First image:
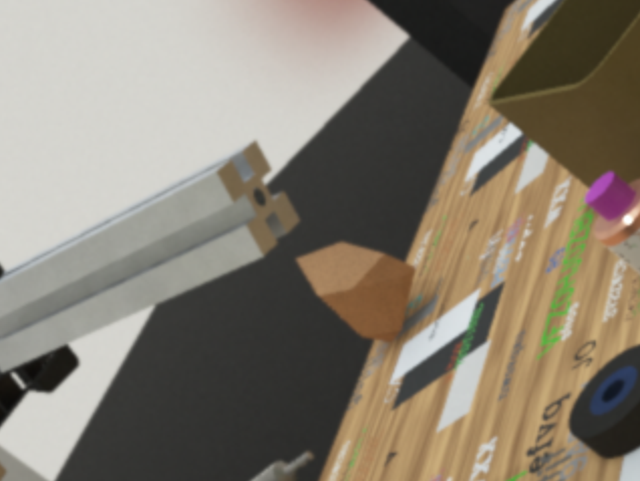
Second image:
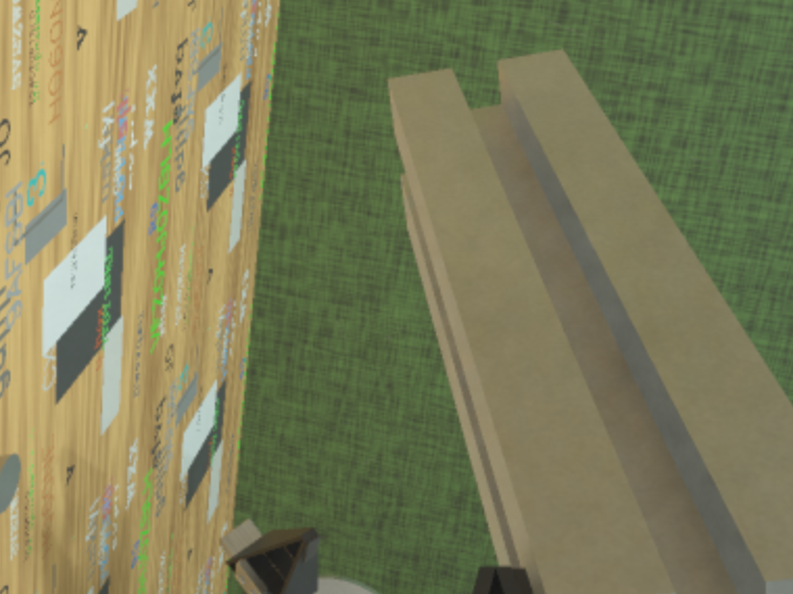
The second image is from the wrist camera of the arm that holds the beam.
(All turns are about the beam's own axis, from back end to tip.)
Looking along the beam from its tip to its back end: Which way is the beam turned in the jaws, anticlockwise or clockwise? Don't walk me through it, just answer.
Clockwise

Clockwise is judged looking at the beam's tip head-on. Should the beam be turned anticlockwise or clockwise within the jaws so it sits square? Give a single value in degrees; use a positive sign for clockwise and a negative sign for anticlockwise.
-11

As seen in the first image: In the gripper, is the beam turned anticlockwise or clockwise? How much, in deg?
Clockwise, 11°

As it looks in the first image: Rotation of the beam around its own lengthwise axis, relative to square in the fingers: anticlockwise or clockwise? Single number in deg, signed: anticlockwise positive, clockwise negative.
-11
